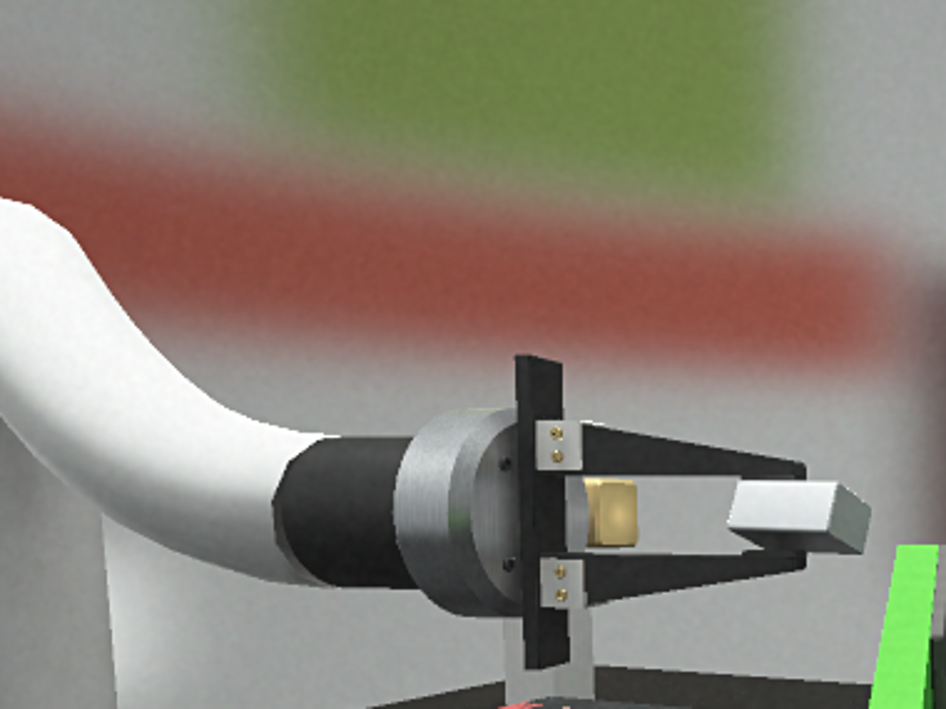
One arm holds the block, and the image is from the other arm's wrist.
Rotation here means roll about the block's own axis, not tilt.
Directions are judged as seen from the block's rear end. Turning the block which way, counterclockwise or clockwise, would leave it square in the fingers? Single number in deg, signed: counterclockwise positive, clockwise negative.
-20
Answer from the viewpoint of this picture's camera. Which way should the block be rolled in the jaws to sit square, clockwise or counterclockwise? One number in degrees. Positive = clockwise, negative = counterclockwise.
-20
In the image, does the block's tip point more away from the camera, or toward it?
toward
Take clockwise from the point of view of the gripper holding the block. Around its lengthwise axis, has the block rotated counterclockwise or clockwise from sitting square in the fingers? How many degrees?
counterclockwise, 20 degrees
